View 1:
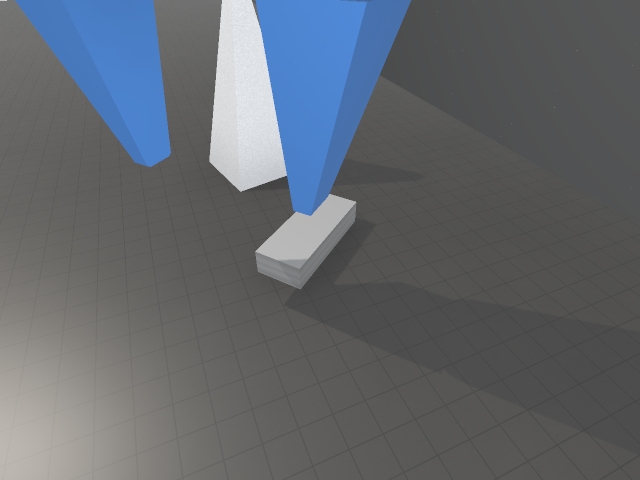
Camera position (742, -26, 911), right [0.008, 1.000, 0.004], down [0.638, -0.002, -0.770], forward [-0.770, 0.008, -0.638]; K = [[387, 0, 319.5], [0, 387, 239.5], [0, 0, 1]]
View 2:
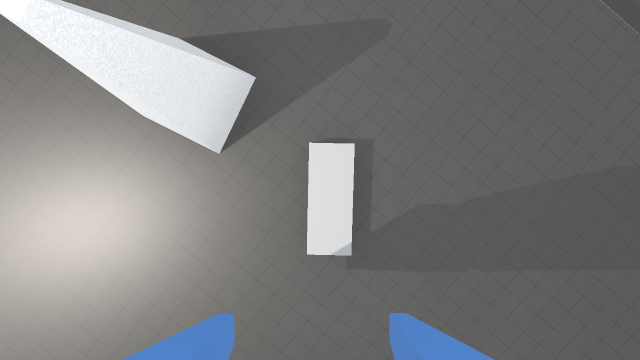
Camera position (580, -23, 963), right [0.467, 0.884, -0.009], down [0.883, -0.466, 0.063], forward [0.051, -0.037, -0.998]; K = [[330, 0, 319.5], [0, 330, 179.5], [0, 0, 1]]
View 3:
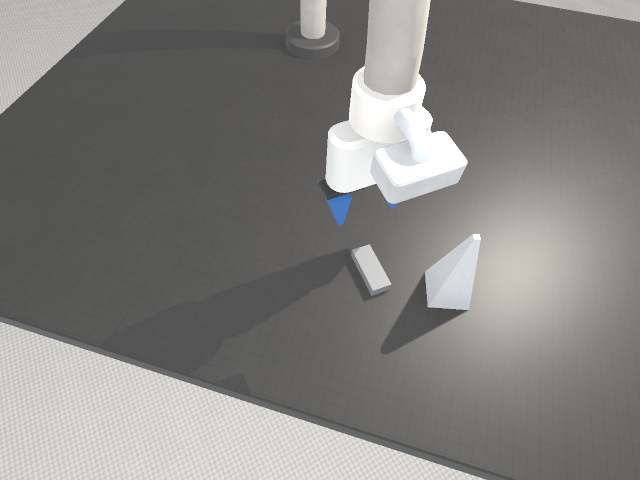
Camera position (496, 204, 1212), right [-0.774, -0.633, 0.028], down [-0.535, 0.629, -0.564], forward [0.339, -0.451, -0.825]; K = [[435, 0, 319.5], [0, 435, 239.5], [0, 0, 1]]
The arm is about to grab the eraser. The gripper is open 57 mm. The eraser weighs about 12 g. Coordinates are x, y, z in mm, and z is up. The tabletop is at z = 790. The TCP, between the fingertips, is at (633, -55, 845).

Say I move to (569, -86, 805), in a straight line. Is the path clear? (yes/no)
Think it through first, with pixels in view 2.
Path of the gripper's tip: (311, 327) to (196, 199)
Height above the table: 55 mm to 15 mm
Nothing is in the way.
Answer: yes
